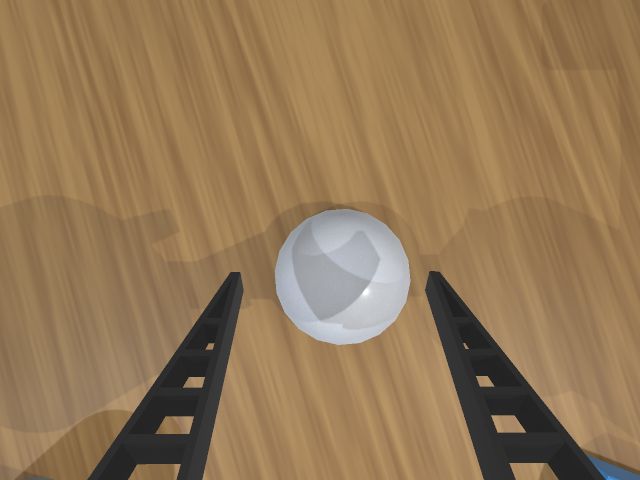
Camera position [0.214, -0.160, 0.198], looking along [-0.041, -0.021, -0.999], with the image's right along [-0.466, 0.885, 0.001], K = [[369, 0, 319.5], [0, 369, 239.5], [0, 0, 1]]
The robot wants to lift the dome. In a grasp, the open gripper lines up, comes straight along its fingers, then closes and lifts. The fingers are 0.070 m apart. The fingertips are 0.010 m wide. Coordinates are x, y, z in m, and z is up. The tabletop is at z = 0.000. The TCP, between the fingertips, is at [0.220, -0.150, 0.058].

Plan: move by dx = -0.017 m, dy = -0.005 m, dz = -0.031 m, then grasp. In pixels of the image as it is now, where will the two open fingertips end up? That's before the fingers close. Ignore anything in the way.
[263, 239] and [414, 238]

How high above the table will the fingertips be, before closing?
0.027 m

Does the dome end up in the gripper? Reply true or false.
false
